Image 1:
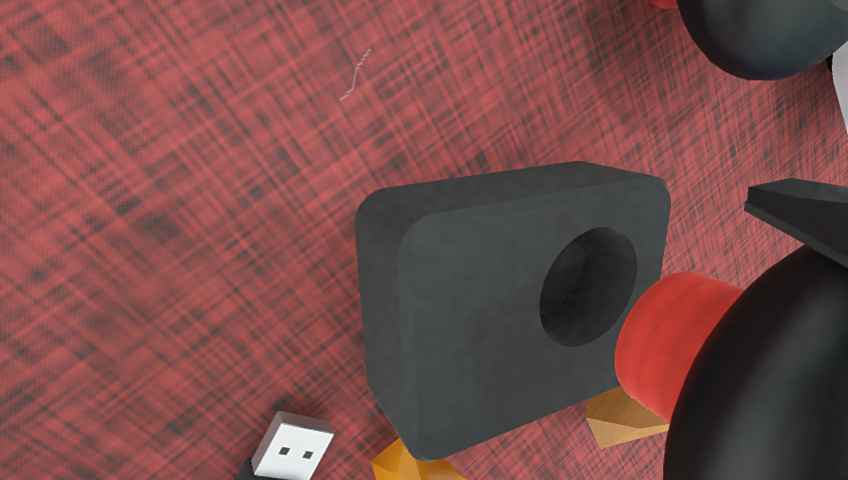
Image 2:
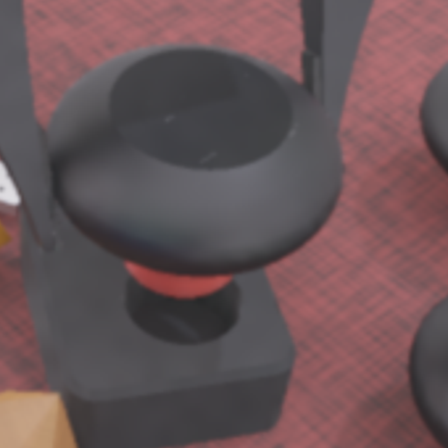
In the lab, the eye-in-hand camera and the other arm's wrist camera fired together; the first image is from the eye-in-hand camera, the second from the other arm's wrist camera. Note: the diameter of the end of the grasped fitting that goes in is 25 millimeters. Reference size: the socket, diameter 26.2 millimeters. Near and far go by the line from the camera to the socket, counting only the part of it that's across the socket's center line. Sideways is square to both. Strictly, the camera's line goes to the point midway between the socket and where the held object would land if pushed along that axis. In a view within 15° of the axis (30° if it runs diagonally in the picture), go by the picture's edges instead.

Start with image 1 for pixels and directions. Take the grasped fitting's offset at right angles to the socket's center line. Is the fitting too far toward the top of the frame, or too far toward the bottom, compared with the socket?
Too far toward the bottom
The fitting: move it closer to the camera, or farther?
Closer
